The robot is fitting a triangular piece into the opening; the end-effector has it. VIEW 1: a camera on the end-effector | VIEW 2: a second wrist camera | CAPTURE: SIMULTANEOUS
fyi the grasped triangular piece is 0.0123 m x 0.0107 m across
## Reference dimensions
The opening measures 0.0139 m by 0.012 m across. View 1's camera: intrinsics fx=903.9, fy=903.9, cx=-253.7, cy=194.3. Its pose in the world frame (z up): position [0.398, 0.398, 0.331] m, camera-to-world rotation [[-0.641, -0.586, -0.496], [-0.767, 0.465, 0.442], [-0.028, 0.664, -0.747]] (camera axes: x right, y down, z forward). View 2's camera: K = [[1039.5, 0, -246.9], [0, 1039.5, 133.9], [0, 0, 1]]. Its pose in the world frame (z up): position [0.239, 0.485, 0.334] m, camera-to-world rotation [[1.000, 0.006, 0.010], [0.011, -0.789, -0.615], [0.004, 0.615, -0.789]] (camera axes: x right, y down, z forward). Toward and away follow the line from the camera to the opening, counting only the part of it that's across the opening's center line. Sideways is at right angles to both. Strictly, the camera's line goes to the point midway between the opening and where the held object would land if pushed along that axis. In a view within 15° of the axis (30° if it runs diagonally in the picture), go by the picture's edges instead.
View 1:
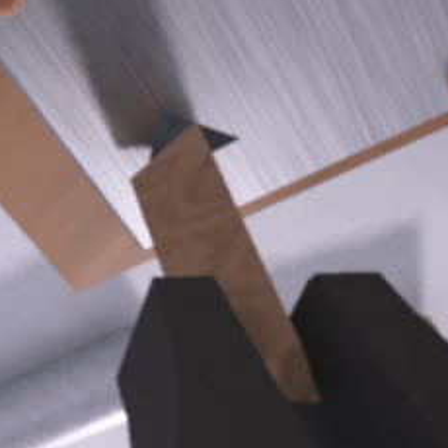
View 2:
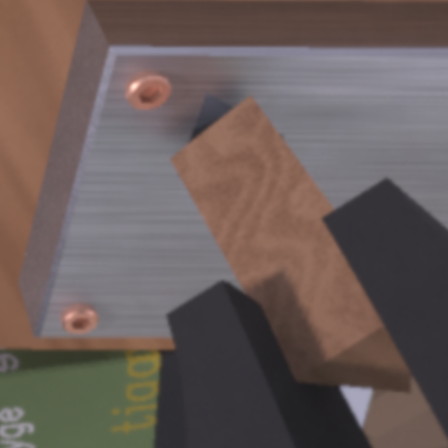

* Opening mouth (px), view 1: x=180, y=145
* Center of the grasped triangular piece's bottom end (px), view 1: x=181, y=161
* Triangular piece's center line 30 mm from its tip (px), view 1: x=254, y=332
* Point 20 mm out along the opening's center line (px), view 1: x=234, y=245
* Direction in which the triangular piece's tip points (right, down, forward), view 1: [0.07, -0.69, 0.72]
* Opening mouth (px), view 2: x=222, y=136
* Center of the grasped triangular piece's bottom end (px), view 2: x=227, y=141
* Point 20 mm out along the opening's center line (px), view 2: x=286, y=246
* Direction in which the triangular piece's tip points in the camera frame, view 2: [-0.01, -0.57, 0.82]
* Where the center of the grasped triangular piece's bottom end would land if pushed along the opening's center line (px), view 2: x=220, y=130
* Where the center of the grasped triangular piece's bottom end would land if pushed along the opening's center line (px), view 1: x=176, y=150
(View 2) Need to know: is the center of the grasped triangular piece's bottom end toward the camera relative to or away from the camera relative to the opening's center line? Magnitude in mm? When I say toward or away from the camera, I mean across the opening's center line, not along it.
Toward, 1.1 mm
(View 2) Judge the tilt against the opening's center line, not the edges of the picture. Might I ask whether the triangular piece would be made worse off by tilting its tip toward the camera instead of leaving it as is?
No
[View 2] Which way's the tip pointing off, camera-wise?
Away from the camera.
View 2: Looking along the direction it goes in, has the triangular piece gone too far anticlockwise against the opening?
No
